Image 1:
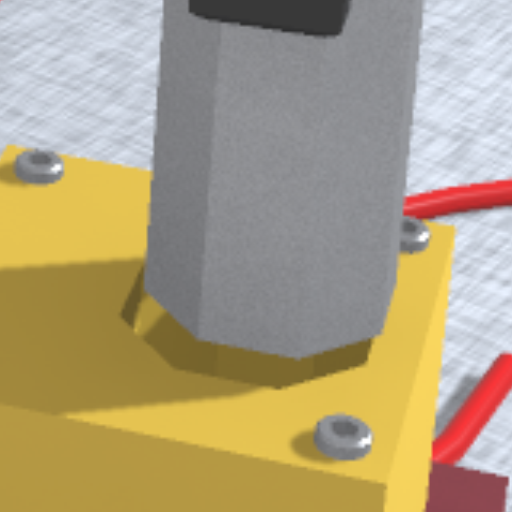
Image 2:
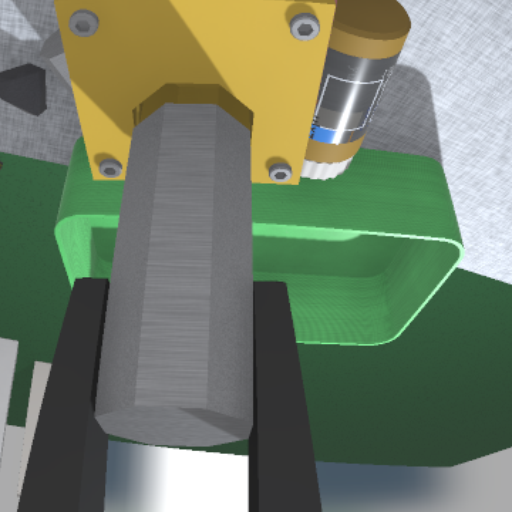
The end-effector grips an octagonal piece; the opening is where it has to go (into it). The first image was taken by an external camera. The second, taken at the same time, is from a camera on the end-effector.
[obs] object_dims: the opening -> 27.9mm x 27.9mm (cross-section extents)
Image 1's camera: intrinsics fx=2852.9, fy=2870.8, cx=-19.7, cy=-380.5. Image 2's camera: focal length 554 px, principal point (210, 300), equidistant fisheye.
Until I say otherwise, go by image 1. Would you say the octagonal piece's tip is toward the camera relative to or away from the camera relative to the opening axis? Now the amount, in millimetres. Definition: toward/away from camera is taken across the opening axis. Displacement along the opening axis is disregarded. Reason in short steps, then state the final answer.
Image 1: tip at (270, 286), opening at (251, 313)
Image 2: tip at (191, 145), opening at (193, 128)
Let g be the gap along the axis, d the offset away from image 1's camera, and s the offset to the right in image 1
s ≈ 1.9 mm
In image 1 it looks 3.1 mm out along the axis: 0.85 g + 0.52 d = 3.1
In image 2 it looks 0.0 mm across the axis (right is positive): 0.98 d + 0.2 s = 0.0
Solving: g = 3.9 mm, d = -0.4 mm
Answer: Toward, 0.4 mm
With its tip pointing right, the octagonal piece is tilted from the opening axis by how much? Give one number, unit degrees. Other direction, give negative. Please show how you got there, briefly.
Tip at (270, 286)
30 mm back along its center line: (291, 43)
If it were straight, that would be at (291, 43)
The difference has a component of 0.4 px left
At about 9.25 px/mm, that's 0.4 / 9.25 = 0.0 mm
Its rear end leans asin(0.0 / 30) = 0° that way
Answer: 0
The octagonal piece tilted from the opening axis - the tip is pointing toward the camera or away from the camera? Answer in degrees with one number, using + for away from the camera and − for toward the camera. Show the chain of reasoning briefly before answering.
If it were straight, the octagonal piece would be seen about 59° from end-on
It's seen about 59° from end-on
Its rear end leans 59 - 59 = 0°
Answer: 0
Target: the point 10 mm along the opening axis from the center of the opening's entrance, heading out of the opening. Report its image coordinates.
(257, 234)
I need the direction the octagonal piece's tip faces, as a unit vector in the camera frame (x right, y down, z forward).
[-0.04, 0.95, 0.31]
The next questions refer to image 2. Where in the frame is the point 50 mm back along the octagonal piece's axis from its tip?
(179, 343)
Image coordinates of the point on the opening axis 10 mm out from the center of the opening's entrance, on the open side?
(191, 159)
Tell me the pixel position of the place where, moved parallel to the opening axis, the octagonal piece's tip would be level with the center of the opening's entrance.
(192, 134)
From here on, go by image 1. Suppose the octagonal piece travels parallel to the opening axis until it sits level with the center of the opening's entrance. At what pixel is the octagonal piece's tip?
(267, 317)
